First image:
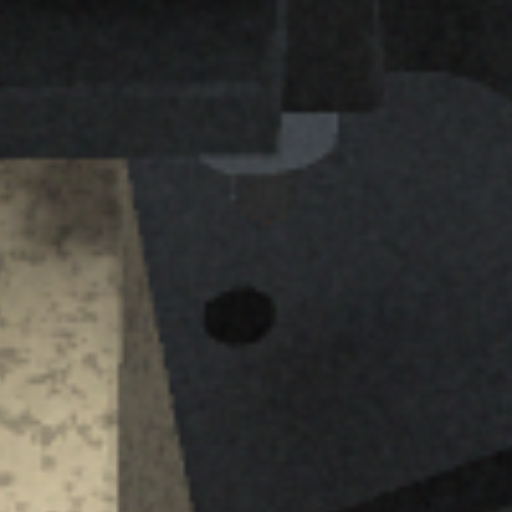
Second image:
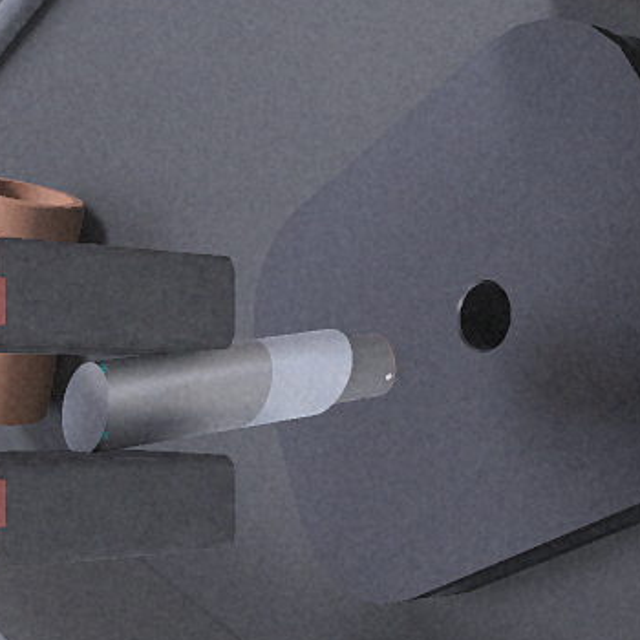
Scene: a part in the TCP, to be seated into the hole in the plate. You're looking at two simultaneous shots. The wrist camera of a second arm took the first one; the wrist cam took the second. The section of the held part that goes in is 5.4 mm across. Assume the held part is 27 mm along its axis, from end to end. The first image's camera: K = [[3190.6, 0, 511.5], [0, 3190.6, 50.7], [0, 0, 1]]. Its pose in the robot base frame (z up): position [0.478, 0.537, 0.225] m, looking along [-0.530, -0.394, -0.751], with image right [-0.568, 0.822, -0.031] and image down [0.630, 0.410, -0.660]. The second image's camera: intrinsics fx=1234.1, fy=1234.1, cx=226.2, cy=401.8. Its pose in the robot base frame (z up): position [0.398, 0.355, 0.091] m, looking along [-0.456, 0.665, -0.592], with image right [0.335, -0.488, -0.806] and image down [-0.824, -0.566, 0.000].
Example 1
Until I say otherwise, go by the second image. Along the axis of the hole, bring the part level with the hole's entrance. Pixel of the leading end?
(460, 365)

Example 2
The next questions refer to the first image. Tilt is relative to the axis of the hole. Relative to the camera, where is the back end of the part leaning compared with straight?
Away from the camera

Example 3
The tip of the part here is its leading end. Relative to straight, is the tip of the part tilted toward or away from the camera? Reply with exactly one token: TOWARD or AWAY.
TOWARD

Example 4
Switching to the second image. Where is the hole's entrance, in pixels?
(483, 316)

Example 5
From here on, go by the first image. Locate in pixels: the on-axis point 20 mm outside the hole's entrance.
(215, 165)

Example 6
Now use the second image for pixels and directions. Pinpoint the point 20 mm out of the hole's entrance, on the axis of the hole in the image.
(308, 305)

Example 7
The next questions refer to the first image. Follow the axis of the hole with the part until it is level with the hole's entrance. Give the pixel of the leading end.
(274, 273)

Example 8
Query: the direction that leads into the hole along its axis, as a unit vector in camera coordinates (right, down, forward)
[0.03, 0.66, 0.75]

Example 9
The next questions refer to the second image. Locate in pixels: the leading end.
(377, 363)

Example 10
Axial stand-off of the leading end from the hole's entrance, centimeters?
1.0 cm

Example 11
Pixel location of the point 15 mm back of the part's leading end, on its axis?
(221, 388)

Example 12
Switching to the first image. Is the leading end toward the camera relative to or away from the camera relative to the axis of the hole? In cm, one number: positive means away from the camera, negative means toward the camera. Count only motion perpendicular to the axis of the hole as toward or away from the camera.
0.4

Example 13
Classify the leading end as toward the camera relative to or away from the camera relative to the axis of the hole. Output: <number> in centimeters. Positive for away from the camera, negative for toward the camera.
0.4

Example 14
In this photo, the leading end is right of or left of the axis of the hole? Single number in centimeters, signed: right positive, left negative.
0.3

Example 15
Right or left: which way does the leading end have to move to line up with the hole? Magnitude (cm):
Left, 0.3 cm

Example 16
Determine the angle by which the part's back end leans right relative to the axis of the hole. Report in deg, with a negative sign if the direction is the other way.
10

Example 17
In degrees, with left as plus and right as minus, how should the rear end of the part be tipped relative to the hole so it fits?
+10°

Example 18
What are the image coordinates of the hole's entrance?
(239, 314)

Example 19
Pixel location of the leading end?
(263, 200)

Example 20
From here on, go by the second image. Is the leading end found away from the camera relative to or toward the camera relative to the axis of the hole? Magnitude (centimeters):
Away, 0.2 cm

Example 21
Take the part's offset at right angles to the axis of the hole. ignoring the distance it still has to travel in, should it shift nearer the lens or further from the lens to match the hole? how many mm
nearer the lens, 2 mm
